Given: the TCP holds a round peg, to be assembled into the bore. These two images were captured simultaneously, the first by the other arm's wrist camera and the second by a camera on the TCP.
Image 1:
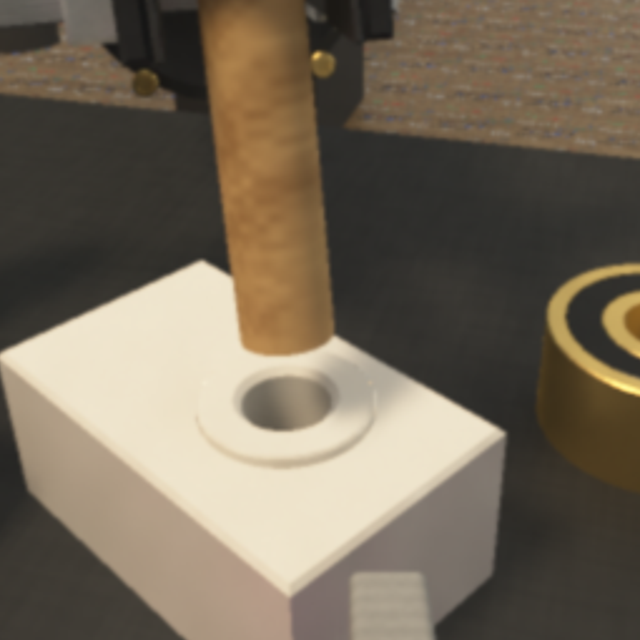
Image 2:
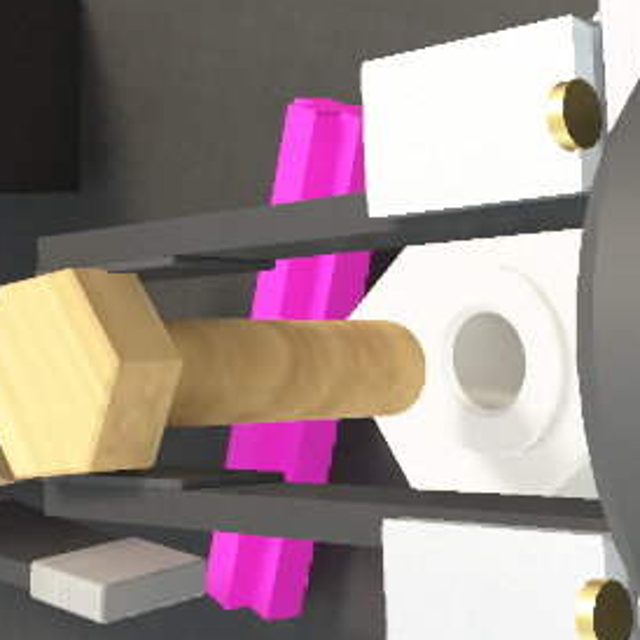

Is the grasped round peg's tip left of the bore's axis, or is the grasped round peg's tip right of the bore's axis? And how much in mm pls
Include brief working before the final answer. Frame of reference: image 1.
Tip at [287, 336], bore at [286, 397]
Gap along the axis ≈ 13.4 mm
Pushed straight in, it lands at [290, 413]
Its miss has a component of 4.0 px right
Scale that way ≈ 6.94 px/mm
Offset = 4.0 / 6.94 = 0.6 mm
Answer: right, 0.6 mm

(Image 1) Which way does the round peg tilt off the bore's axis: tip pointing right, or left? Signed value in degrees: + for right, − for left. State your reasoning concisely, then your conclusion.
Tip at [287, 336]
30 mm back along its center line: [263, 117]
If it were straight, that would be at [277, 130]
The difference has a component of 13.7 px left
At about 8.18 px/mm, that's 13.7 / 8.18 = 1.7 mm
Its rear end leans asin(1.7 / 30) = 3° that way, so its tip points right
Answer: 3

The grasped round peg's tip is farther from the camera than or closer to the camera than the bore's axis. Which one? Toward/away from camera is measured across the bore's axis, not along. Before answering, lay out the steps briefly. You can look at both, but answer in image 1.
Image 1: tip at [287, 336], bore at [286, 397]
Image 2: tip at [386, 368], bore at [482, 360]
Let g be the gap along the axis, d the offset away from image 1's camera, and s the offset to the right in image 1
s ≈ 0.6 mm
In image 1 it looks 8.2 mm out along the axis: 0.79 g + 0.62 d = 8.2
In image 2 it looks 12.2 mm out along the axis: 0.71 g - 0.7 d + 0.09 s = 12.2
Solving: g = 13.4 mm, d = -3.8 mm
Answer: closer

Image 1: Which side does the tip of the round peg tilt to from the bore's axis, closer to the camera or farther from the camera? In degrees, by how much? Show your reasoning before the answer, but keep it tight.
If it were straight, the round peg would be seen about 55° from end-on
It's seen about 66° from end-on
Its rear end leans 66 - 55 = 11° farther from the camera, so its tip points closer to the camera
Answer: closer, 11 degrees

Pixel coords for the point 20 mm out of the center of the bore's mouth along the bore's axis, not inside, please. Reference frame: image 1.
[280, 280]

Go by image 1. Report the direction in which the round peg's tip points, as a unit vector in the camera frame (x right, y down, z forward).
[0.08, 0.93, 0.36]

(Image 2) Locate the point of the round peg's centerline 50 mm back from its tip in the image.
[107, 374]

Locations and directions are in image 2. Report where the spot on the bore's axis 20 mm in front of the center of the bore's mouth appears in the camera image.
[367, 368]

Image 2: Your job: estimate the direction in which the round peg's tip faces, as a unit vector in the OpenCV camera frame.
[0.80, 0.04, 0.60]

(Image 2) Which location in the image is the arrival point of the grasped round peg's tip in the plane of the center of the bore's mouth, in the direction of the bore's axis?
[461, 362]
